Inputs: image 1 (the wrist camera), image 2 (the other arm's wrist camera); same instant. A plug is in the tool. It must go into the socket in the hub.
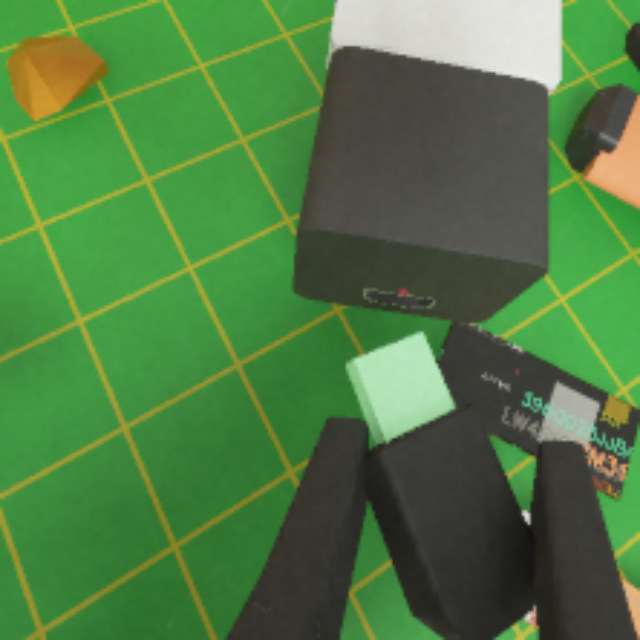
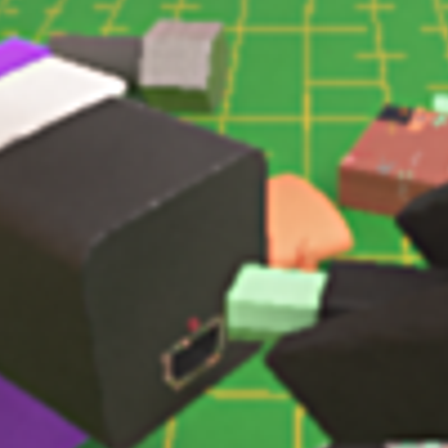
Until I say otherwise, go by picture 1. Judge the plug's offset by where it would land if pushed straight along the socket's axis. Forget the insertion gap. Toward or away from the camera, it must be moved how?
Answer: Away from the camera

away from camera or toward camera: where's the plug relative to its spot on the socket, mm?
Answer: toward camera, 21.6 mm

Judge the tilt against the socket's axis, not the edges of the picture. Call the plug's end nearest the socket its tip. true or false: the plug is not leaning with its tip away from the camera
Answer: true

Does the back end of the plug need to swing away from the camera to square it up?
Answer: No

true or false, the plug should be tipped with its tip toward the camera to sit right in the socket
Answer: false

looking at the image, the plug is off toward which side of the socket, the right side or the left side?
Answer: the left side

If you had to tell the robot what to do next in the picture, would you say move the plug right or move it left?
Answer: I'd say move it right.

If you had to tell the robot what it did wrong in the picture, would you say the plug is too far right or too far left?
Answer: I'd say it's too far left.

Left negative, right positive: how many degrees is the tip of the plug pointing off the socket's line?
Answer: -30°

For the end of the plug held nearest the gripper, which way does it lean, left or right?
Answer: right
